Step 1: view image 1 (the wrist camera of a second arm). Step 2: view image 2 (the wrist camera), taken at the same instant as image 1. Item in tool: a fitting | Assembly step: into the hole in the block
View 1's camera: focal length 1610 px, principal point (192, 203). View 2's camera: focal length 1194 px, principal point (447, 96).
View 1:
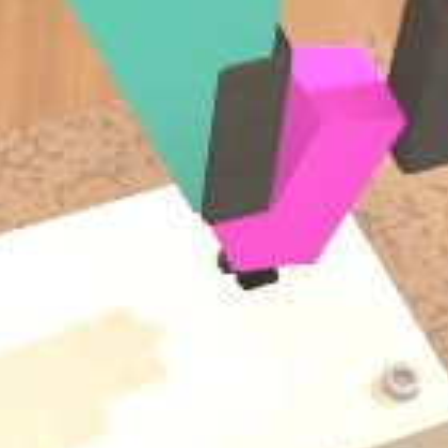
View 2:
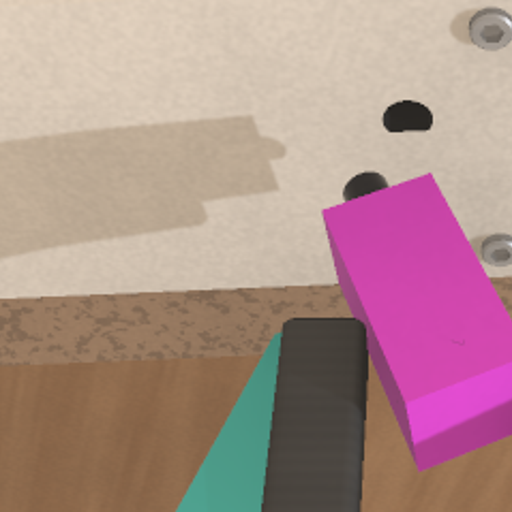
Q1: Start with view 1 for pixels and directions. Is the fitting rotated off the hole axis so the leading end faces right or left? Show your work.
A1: Leading end at (234, 265)
20 mm back along its center line: (312, 133)
If it were straight, that would be at (243, 138)
The difference has a component of 68.5 px right
At about 10.2 px/mm, that's 68.5 / 10.2 = 6.7 mm
Its tail end leans asin(6.7 / 20) = 20° that way, so its leading end points left
So: Left

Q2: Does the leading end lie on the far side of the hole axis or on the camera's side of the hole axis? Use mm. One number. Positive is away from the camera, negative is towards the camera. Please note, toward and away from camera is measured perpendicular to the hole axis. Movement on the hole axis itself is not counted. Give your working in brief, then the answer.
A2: View 1: leading end at (234, 265), hole at (257, 276)
View 2: leading end at (364, 187), hole at (407, 119)
Let g be the gap along the axis, d the offset away from view 1's camera, and s the offset to the right in view 1
s ≈ -2.6 mm
In view 1 it looks 0.9 mm out along the axis: 0.61 g + 0.79 d + 0.01 s = 0.9
In view 2 it looks 6.6 mm out along the axis: 0.66 g - 0.7 d + 0.28 s = 6.6
Solving: g = 6.8 mm, d = -4.1 mm
So: -4.1

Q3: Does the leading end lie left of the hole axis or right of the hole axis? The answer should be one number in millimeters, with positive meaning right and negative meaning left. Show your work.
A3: Leading end at (234, 265), hole at (257, 276)
Gap along the axis ≈ 6.8 mm
Pushed straight in, it lands at (231, 303)
Its miss has a component of 23.7 px left
Scale that way ≈ 9.02 px/mm
Offset = 23.7 / 9.02 = 2.6 mm
So: -2.6

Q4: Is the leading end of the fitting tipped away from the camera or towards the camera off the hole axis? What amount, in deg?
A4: 8 degrees towards
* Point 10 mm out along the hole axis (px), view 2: (405, 191)
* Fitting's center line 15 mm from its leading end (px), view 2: (419, 303)
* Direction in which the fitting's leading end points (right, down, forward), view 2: [-0.37, -0.61, 0.70]
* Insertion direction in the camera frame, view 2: [-0.01, -0.64, 0.77]
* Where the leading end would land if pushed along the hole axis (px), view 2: (367, 140)

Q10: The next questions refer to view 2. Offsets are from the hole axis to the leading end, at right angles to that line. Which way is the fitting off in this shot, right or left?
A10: It's off to the left.

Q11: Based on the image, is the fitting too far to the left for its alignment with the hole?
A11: Yes
